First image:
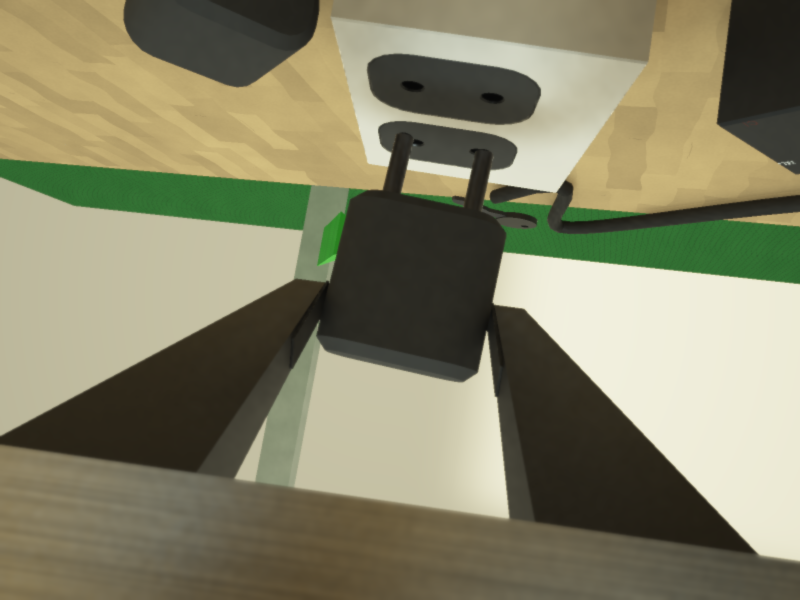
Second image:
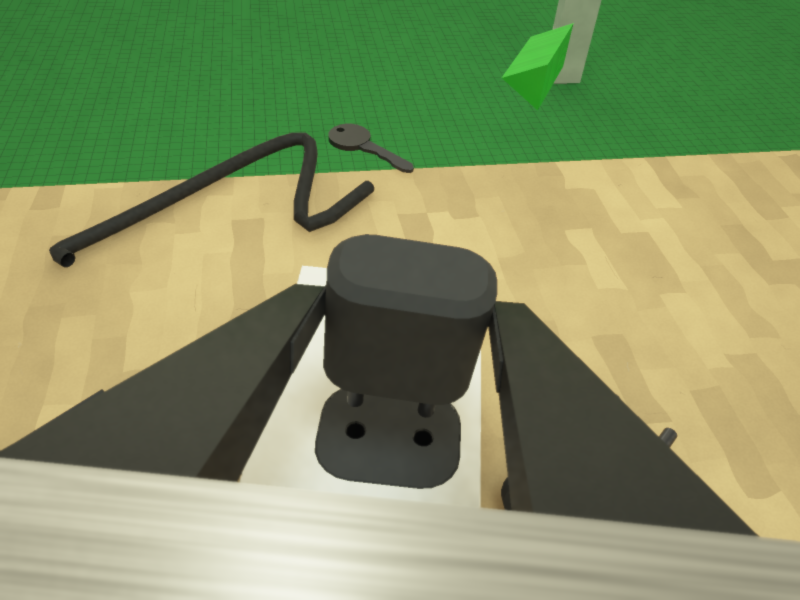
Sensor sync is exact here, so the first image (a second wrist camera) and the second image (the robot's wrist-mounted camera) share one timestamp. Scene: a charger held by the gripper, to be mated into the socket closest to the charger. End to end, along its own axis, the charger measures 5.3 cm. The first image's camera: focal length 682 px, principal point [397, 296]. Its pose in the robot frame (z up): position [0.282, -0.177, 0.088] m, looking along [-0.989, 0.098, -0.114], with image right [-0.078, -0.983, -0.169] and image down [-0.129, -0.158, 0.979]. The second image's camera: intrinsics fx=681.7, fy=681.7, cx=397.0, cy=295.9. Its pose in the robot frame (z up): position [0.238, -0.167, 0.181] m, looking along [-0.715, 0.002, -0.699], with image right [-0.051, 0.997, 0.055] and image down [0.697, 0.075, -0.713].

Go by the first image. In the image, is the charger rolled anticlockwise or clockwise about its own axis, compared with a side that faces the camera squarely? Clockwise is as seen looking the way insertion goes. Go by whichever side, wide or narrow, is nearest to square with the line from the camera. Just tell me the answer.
Anticlockwise
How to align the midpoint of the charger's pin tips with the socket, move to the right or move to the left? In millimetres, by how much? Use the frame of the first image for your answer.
0 mm
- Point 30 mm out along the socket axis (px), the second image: [394, 364]
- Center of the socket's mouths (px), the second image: [389, 433]
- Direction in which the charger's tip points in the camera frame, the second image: [-0.10, 0.67, 0.73]
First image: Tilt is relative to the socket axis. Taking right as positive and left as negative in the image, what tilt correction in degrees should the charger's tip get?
-3°
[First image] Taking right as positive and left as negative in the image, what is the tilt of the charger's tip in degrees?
3°
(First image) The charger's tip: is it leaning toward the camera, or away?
away
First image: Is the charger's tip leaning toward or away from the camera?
It's leaning away from the camera.
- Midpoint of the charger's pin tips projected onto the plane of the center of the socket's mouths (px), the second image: [388, 433]
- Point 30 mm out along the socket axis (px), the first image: [431, 215]
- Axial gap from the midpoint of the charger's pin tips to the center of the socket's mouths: 13 mm
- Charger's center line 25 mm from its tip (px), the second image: [400, 348]
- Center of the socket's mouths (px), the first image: [452, 92]
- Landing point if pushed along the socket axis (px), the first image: [453, 92]
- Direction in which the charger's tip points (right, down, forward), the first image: [0.22, -0.96, 0.16]
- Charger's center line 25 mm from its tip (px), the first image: [421, 245]
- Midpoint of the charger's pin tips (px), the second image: [390, 406]
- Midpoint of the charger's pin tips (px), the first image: [444, 143]
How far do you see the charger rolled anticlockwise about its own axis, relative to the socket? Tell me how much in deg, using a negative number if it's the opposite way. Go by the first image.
-1
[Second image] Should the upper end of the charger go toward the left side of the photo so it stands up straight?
Yes
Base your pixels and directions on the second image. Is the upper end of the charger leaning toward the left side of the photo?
No
